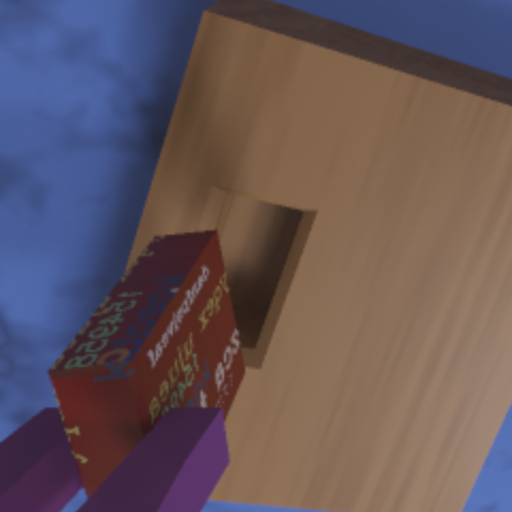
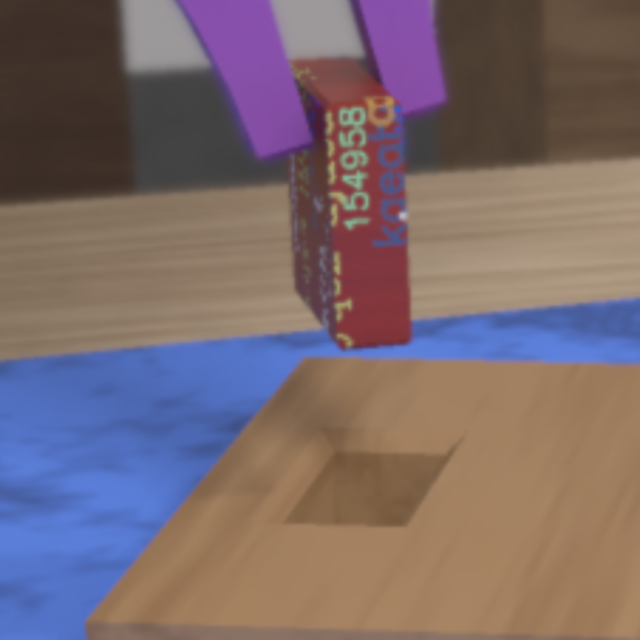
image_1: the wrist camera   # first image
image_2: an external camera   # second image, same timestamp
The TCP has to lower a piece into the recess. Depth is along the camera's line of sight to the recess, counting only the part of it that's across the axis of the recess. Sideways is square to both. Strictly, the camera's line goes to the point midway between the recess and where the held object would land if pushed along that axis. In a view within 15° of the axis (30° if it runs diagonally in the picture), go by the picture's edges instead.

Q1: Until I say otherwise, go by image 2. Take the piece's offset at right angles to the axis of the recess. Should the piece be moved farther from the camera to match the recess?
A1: No
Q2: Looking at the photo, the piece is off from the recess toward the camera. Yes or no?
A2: No
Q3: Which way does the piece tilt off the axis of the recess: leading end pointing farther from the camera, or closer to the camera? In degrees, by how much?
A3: 0°
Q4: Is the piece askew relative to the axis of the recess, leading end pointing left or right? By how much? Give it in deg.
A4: 0°
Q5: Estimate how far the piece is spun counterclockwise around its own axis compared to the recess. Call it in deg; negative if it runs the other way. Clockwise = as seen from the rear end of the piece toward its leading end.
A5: +23
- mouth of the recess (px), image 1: (237, 281)
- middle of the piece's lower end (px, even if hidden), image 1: (203, 304)
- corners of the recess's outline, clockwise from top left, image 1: (222, 199), (301, 217), (251, 357), (174, 345)
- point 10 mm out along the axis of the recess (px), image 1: (215, 324)
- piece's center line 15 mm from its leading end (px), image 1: (155, 389)
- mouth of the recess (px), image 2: (361, 475)
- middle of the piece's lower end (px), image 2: (352, 319)
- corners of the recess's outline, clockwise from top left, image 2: (334, 433), (445, 435), (390, 520), (271, 516)
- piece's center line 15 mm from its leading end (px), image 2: (345, 174)
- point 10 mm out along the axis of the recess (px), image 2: (356, 379)
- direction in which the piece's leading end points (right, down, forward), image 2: [0.01, 0.94, 0.34]
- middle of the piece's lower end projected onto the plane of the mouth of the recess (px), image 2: (358, 455)
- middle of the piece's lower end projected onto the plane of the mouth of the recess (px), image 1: (237, 244)
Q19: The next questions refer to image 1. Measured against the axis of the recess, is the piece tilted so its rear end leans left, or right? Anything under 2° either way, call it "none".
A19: none
